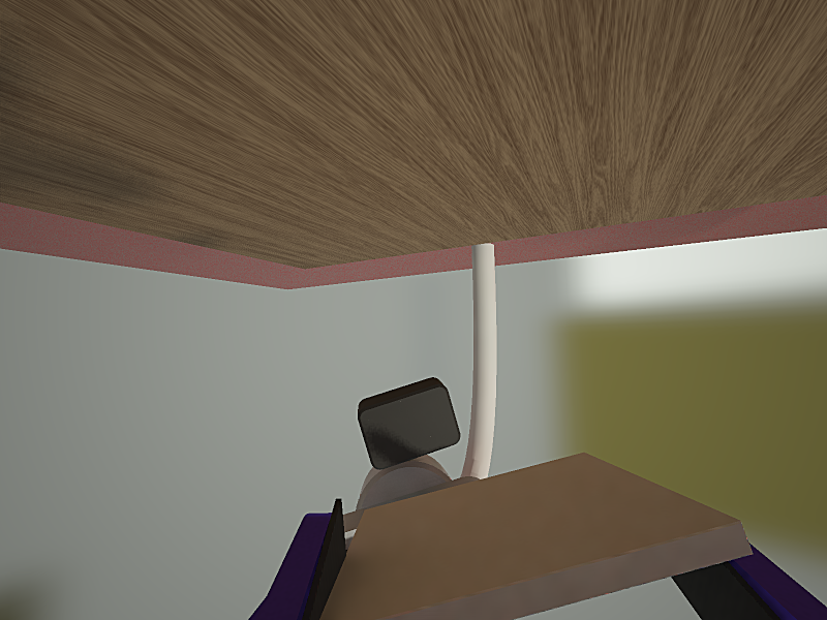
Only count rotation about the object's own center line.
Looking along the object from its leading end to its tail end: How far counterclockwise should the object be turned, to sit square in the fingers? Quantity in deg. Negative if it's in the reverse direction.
12

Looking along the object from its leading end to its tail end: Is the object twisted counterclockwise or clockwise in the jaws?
Clockwise

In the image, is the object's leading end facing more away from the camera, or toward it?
Away
